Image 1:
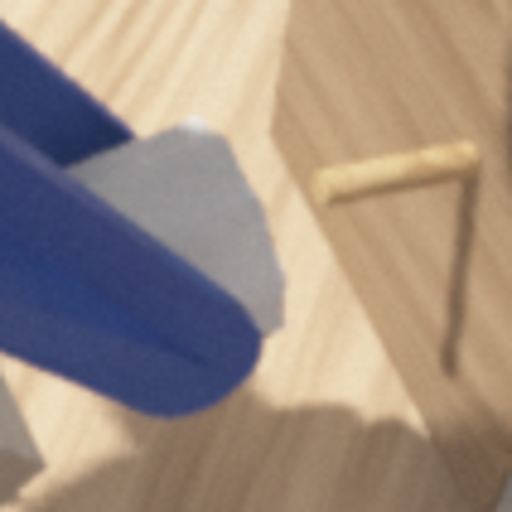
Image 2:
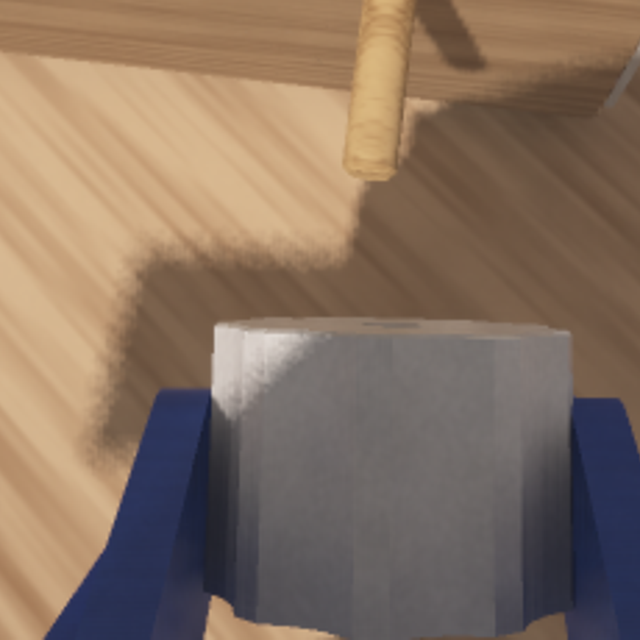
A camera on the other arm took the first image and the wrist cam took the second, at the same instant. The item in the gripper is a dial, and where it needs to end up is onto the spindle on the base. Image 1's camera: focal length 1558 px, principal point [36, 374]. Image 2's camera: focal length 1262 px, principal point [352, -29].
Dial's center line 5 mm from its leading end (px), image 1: [203, 239]
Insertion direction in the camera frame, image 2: [0.12, -0.92, 0.38]
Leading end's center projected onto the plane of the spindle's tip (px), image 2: [408, 179]
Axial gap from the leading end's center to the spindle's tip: 13 mm
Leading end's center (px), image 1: [237, 225]
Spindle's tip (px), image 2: [368, 175]
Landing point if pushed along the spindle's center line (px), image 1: [328, 206]
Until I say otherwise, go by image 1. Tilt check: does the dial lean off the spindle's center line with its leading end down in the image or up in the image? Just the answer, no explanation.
Up
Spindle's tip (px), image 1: [317, 190]
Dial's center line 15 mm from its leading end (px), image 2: [390, 512]
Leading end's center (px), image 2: [392, 325]
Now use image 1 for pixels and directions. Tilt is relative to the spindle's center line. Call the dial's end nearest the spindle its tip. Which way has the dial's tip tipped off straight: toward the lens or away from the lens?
Toward the lens, by 3.2°.
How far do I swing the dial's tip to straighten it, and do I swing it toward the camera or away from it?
3.2°, away from the camera
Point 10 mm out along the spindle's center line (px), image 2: [355, 288]
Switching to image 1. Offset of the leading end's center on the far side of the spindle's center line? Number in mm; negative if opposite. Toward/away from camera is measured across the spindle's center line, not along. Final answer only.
-3
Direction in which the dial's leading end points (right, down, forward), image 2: [0.02, -0.97, 0.23]
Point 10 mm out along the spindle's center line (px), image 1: [247, 204]
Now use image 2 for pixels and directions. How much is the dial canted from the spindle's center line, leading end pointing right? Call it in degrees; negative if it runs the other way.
-5.8
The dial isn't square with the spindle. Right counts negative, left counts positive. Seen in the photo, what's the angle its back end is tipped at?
-5.8°
